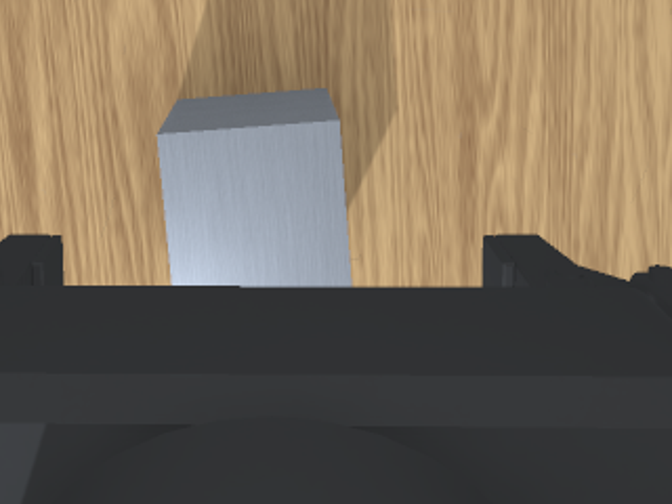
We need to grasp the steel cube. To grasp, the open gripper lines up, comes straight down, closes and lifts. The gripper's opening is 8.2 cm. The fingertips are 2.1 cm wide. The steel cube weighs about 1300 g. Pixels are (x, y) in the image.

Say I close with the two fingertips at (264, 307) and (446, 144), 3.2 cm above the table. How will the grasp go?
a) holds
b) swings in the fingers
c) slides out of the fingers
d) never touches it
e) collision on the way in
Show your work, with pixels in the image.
Way in: clear.
The fingers overlap it by 2.3 cm from their tips.
They meet a corner or a slope.
That's too steep for friction to hold.
Answer: c
